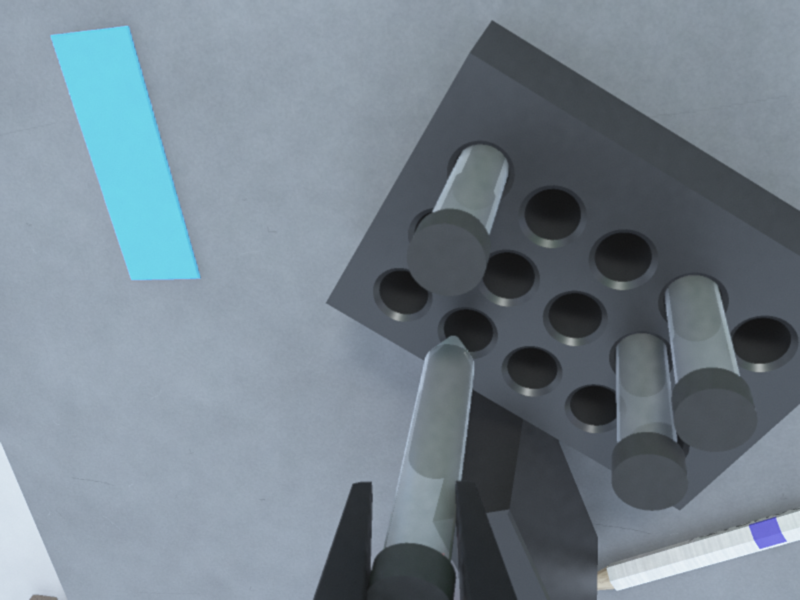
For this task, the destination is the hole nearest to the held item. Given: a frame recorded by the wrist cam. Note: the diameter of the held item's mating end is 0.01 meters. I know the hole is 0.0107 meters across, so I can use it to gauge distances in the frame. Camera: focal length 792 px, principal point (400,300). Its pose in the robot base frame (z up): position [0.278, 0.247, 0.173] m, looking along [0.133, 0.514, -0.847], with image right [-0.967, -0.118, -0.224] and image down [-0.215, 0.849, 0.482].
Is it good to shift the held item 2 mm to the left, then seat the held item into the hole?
No. That move goes the wrong way. Swing the held item's back end 4.3° to the left, pivoting on its tip. Shift the held item 2 mm to the right. Then slide it straight in.

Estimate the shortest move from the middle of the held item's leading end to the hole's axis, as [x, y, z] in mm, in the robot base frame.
[-2.3, 0.0, 0.0]

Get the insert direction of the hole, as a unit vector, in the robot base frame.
[0.00, 0.00, -1.00]

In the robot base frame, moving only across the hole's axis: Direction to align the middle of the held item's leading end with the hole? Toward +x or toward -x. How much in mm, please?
-x, 2 mm

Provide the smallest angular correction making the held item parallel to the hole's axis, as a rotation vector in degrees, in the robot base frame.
[0, 4, 0]
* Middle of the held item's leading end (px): (453,340)
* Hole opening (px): (467,333)
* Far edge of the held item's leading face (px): (452,345)
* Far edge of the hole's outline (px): (461,353)
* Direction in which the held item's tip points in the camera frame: [0.15, -0.49, 0.86]
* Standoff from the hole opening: 4 mm
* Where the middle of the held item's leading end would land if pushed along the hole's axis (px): (456,331)
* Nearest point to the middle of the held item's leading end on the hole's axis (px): (464,343)
